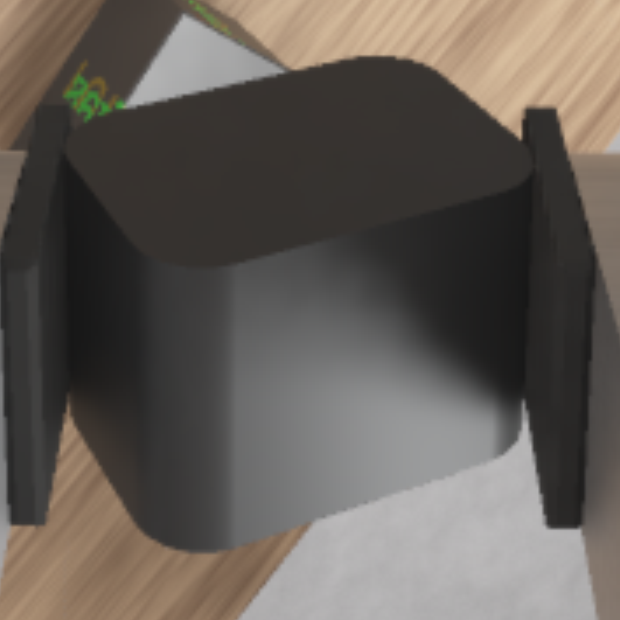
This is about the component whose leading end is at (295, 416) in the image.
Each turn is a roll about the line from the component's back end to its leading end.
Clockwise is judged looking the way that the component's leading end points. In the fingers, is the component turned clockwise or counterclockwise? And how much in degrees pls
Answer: counterclockwise, 27°
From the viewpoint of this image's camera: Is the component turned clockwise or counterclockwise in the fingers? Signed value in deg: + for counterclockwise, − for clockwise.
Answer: 27
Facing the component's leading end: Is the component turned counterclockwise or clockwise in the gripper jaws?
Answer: clockwise
